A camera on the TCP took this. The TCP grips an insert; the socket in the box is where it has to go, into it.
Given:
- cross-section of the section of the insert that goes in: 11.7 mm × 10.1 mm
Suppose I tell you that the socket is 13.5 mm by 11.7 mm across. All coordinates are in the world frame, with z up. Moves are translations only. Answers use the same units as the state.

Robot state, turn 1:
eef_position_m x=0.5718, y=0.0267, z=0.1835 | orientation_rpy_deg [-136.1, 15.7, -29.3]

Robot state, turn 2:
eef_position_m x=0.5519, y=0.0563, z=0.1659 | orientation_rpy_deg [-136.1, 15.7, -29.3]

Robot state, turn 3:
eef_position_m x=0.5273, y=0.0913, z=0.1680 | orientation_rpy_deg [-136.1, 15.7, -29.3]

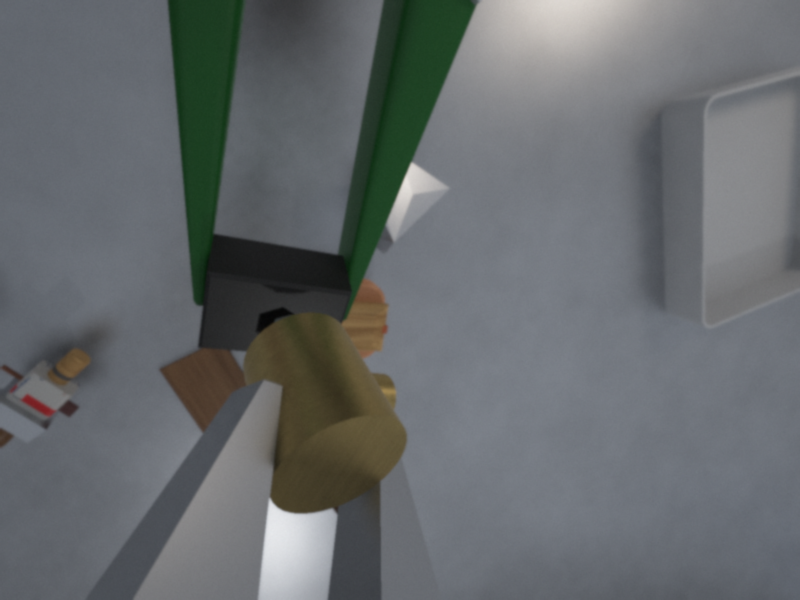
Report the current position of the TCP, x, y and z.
x=0.5273, y=0.0913, z=0.1680
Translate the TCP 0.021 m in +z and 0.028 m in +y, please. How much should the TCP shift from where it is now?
x=0.0000, y=0.0280, z=0.0210
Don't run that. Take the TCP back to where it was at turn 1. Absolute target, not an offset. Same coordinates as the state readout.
x=0.5718, y=0.0267, z=0.1835
